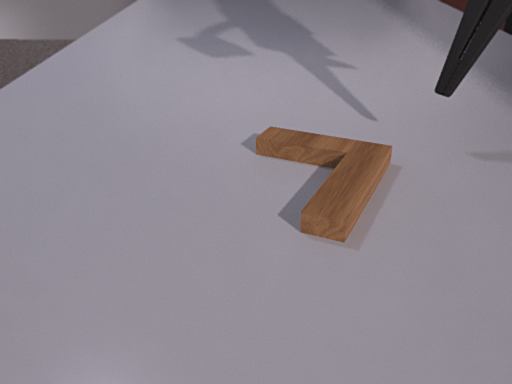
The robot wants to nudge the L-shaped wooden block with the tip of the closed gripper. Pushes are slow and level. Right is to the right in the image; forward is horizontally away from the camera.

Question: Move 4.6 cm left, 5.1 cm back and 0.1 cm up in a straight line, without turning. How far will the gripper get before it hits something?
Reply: All the way
